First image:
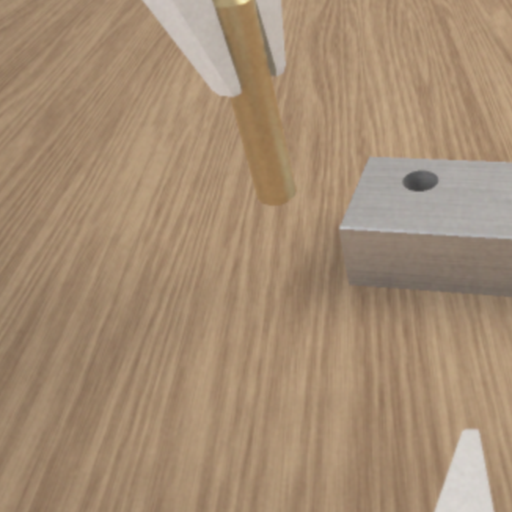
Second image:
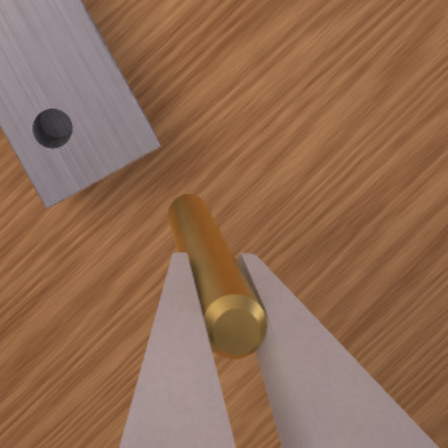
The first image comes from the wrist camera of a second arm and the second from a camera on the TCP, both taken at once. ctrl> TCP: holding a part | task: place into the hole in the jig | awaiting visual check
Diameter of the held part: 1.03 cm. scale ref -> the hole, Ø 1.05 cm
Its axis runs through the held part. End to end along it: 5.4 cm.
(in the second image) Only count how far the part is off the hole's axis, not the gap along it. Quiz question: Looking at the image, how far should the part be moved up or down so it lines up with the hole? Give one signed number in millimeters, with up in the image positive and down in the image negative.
+20.0 mm
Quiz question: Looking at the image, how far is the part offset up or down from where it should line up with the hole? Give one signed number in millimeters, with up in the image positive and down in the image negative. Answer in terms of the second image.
-20.0 mm
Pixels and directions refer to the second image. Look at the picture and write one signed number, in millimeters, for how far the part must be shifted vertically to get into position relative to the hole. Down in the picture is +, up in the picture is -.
-20.0 mm
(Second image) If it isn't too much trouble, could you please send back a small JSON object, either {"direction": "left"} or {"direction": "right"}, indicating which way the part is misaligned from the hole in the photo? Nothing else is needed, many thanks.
{"direction": "right"}
